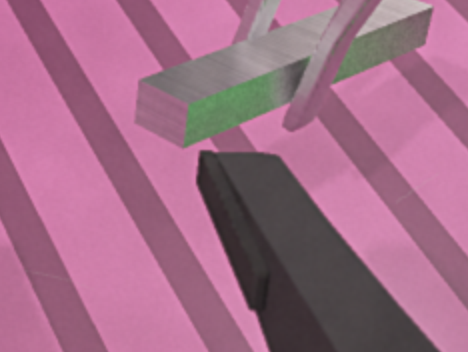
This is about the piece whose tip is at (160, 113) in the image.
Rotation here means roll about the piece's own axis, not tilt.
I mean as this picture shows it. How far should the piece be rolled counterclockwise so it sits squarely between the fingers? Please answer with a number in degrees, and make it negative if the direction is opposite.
-14
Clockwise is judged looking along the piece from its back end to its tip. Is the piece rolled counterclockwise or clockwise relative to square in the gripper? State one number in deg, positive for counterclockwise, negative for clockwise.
-14
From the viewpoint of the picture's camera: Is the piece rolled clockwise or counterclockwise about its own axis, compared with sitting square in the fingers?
Counterclockwise
